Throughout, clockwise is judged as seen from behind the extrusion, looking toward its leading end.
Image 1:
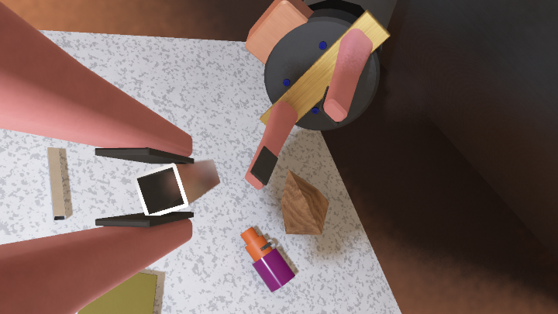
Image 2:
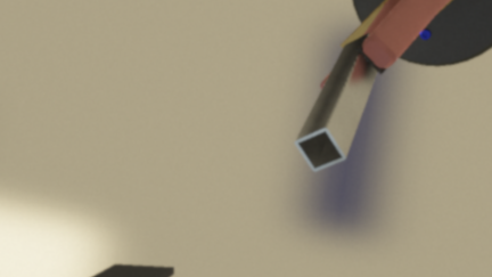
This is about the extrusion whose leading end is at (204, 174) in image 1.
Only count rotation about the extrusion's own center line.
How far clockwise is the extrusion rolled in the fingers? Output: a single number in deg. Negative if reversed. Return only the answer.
-17
